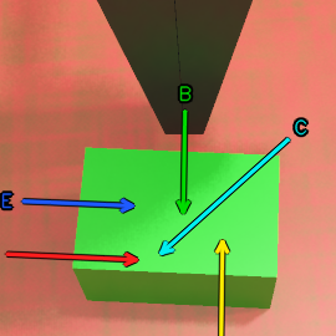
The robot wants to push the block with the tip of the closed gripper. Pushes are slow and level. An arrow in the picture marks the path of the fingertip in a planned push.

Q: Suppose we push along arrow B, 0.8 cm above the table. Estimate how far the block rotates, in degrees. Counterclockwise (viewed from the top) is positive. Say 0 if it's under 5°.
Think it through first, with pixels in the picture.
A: The push goes from (185, 111) to (183, 211).
In the picture, it goes mostly down.
The center of mass is at (180, 230). Projected to the push's height, it's at (181, 239).
The push's line passes through the center of mass.
Pushing down, through the center of mass, slides it with almost no turn.
Answer: 0
